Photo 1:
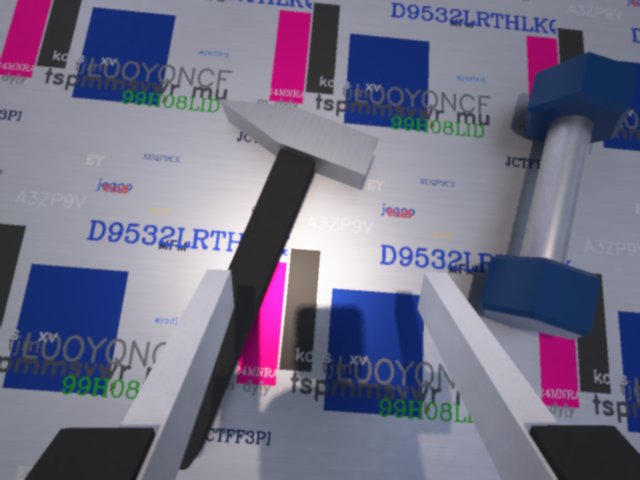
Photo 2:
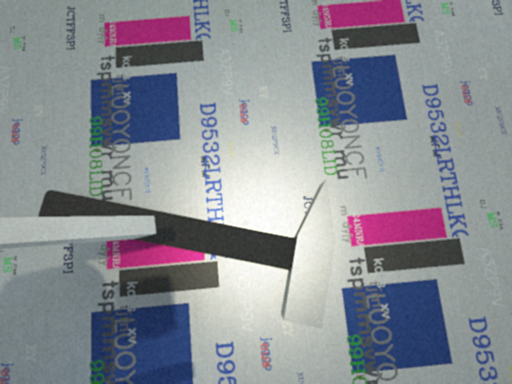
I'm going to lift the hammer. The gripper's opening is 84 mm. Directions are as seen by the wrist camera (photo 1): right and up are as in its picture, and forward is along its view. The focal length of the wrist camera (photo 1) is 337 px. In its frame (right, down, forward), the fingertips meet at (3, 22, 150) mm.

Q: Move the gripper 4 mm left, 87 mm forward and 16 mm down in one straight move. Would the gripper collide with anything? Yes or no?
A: Yes

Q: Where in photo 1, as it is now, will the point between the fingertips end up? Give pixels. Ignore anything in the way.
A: (319, 294)
